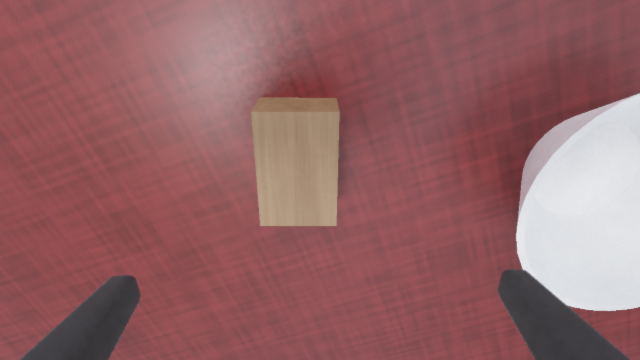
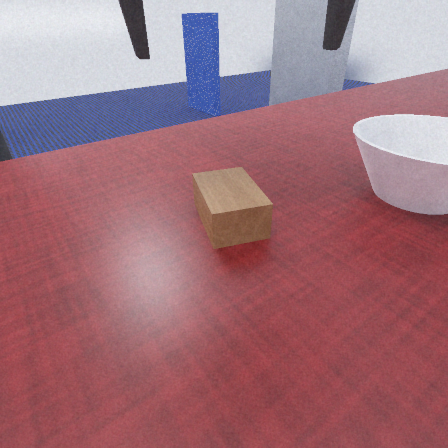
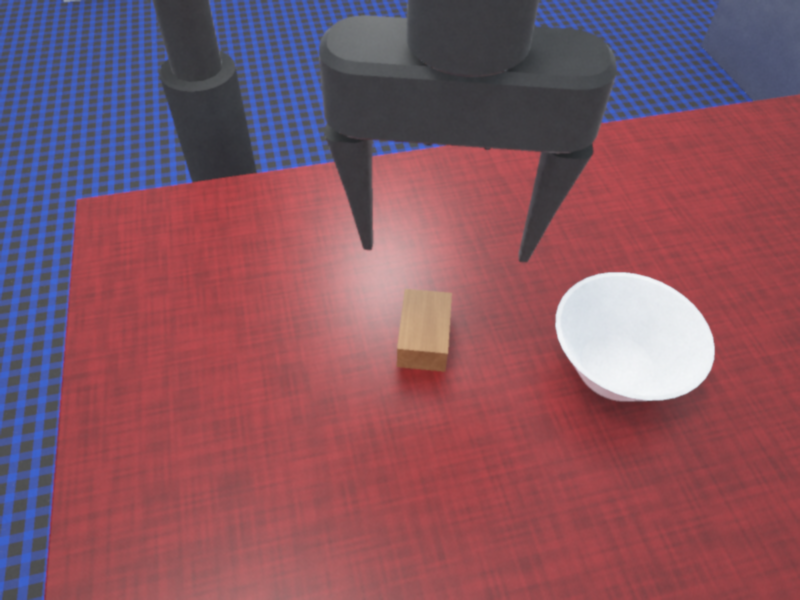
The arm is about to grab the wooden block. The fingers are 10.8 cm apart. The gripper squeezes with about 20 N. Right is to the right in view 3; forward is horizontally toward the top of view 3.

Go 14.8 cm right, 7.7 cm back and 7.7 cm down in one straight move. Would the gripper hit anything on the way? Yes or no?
Yes
